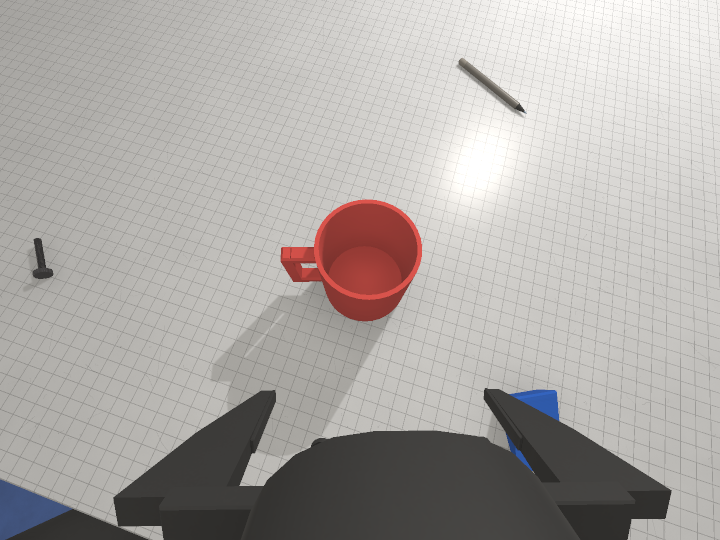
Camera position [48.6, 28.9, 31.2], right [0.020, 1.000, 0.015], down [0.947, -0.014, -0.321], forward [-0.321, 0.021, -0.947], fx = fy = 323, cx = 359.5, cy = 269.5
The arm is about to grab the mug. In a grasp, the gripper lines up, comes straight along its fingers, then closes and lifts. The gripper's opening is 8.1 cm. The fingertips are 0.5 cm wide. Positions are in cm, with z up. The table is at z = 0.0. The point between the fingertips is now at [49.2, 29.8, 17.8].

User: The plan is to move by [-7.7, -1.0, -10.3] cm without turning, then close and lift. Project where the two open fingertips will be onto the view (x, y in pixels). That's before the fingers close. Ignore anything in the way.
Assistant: [300, 281] and [406, 281]

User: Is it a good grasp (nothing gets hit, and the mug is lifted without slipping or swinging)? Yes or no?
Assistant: No
